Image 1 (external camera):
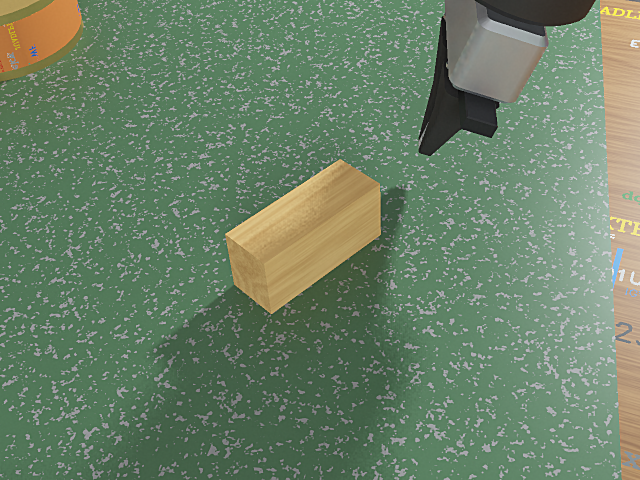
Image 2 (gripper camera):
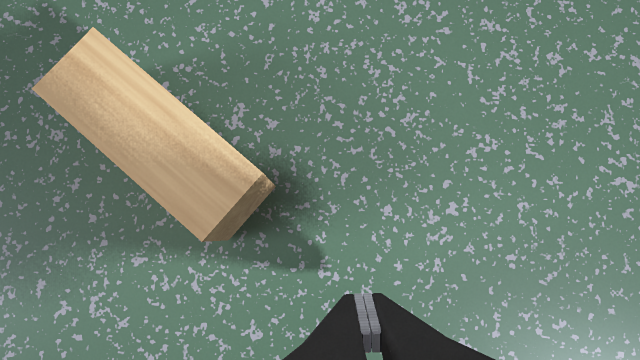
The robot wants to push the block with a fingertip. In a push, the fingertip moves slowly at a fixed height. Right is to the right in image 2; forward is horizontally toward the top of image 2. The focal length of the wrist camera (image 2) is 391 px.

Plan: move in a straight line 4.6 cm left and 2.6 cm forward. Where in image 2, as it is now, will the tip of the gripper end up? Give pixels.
(194, 204)

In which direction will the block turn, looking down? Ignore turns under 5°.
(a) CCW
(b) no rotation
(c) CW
c

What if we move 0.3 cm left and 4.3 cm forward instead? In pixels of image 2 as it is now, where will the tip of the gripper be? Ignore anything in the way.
(348, 143)
